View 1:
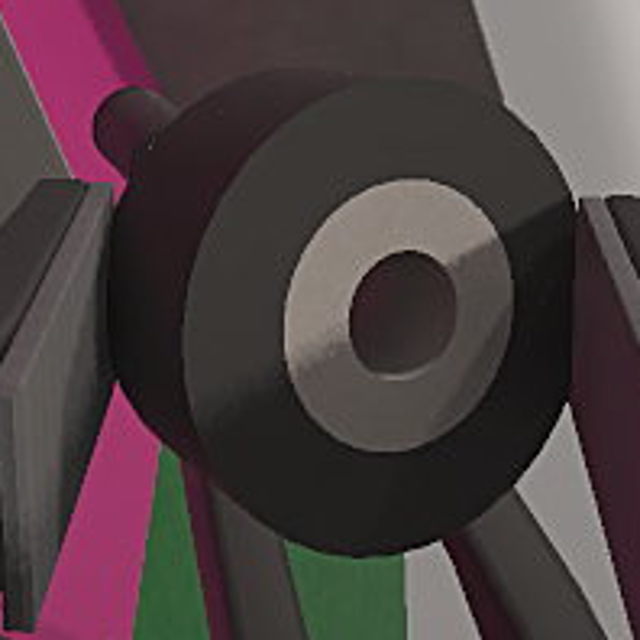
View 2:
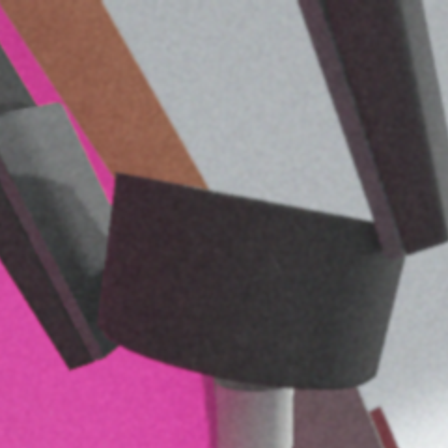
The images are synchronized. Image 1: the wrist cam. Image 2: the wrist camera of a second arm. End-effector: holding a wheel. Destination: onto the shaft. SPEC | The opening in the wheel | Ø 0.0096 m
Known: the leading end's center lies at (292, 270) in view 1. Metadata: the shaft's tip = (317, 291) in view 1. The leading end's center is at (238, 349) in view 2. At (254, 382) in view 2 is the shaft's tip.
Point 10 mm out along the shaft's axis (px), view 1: (356, 325)
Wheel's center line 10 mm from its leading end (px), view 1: (349, 293)
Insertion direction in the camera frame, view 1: [-0.33, -0.08, 0.94]
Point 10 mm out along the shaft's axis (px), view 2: (254, 299)
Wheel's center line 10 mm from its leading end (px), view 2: (252, 269)
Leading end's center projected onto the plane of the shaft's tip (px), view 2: (238, 374)
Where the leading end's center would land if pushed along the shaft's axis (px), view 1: (281, 261)
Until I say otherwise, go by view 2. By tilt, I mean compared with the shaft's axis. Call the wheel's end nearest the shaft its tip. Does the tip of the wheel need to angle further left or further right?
Further right
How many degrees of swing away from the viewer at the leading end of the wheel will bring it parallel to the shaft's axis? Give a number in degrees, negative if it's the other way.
0.1
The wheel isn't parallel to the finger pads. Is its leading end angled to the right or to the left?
Left
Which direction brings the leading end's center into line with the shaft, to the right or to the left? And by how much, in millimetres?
Right, 2.0 mm
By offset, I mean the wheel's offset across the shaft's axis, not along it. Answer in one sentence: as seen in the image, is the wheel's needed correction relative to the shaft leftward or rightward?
Its needed correction is rightward.
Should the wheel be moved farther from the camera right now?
No
